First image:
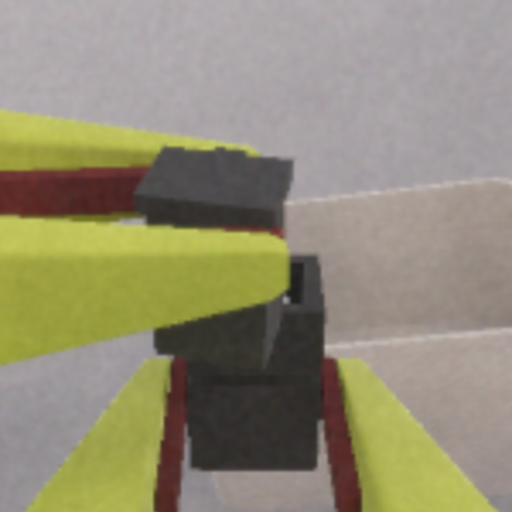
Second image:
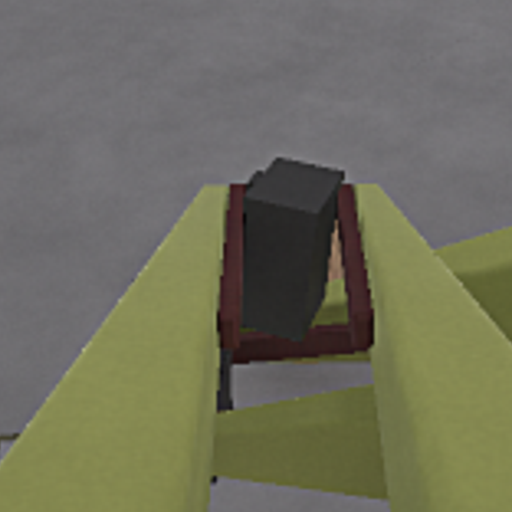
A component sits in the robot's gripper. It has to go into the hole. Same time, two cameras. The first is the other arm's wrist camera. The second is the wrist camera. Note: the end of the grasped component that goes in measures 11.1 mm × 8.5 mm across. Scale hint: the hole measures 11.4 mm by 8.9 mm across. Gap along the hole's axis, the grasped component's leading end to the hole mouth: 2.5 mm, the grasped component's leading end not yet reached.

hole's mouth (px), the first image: (254, 282)
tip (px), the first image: (220, 337)
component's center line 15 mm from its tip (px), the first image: (216, 210)
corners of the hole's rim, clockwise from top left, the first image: (206, 262), (302, 263), (306, 303), (203, 302)
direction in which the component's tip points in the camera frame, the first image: [0.01, 0.79, 0.61]
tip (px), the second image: (282, 312)
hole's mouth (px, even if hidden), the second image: (173, 308)
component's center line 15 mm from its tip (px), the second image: (293, 209)
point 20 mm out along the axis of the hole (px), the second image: (166, 173)
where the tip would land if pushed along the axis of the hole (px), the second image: (282, 329)
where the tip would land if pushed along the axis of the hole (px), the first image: (220, 357)

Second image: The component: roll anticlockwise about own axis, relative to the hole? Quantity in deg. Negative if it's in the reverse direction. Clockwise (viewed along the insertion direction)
-12.6

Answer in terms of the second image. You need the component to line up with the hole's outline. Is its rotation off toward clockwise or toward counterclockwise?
It's off toward clockwise.

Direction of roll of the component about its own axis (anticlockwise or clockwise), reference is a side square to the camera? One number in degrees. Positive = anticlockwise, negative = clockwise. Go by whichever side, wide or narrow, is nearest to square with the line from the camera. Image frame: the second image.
-14.3

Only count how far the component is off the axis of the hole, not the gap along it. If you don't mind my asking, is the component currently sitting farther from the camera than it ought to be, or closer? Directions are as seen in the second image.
closer

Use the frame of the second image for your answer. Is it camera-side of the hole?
Yes.

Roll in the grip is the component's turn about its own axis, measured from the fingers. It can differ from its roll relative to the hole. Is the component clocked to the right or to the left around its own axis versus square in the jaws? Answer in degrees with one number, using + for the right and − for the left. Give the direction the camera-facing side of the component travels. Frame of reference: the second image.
-18.2

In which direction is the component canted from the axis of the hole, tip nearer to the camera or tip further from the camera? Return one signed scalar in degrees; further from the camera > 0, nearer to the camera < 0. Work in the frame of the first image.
5.4
